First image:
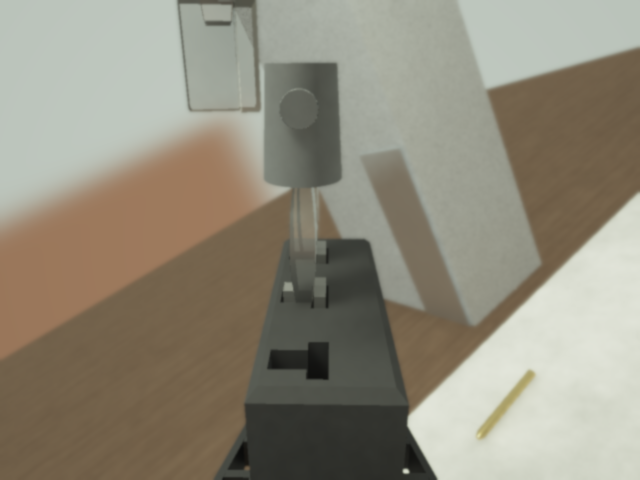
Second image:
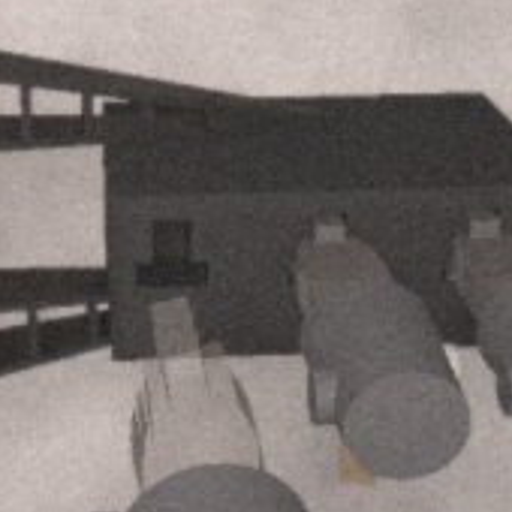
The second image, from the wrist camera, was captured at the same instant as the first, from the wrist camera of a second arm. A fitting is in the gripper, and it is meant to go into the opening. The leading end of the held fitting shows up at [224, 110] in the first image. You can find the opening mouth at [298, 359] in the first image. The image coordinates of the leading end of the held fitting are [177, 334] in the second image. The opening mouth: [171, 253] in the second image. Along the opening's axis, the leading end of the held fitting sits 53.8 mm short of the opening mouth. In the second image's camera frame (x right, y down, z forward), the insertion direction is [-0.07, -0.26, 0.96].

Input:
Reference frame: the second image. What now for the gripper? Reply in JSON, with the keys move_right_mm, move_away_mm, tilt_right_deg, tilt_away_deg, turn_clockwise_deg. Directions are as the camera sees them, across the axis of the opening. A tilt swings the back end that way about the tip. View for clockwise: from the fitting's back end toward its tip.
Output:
{"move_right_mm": 1.2, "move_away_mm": 11.8, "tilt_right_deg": 0, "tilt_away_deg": 0, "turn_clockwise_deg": 13}
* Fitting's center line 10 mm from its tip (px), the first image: [219, 46]
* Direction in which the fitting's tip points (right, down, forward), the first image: [0.00, 0.93, 0.36]
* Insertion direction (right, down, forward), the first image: [0.01, 0.93, 0.37]
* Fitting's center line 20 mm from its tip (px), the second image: [190, 409]
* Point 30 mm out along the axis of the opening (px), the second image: [185, 329]
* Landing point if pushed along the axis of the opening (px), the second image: [154, 195]
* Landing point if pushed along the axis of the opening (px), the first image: [244, 367]
